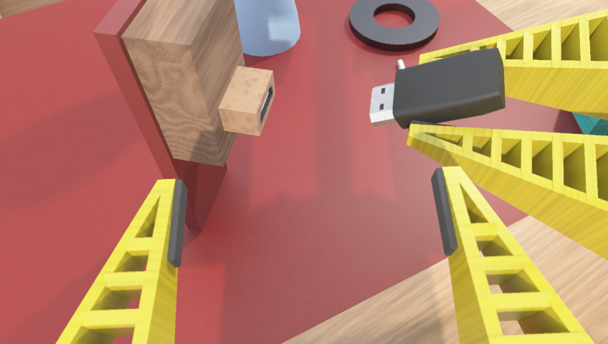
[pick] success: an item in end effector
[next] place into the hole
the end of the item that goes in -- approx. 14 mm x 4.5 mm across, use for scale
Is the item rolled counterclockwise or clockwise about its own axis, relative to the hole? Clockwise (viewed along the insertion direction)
Counterclockwise
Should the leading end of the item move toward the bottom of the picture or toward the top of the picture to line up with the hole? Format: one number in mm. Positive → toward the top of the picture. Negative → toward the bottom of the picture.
-4.4
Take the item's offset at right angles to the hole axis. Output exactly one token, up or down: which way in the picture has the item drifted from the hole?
up
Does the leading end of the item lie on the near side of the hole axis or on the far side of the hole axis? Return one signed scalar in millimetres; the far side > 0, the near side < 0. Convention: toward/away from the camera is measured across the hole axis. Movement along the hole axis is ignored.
-0.9
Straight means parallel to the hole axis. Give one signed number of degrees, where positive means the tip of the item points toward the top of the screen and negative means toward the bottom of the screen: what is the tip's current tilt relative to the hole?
-18
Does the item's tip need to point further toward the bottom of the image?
No
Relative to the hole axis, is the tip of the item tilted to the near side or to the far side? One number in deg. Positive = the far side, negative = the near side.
23
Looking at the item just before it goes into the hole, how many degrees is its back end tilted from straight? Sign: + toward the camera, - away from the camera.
+23°
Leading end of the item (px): [373, 105]
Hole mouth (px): [266, 103]
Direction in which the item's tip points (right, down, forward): [-0.83, 0.12, 0.55]
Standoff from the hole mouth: 35.7 mm
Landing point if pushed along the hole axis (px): [267, 90]
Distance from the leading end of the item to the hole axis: 4.5 mm
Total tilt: 29°
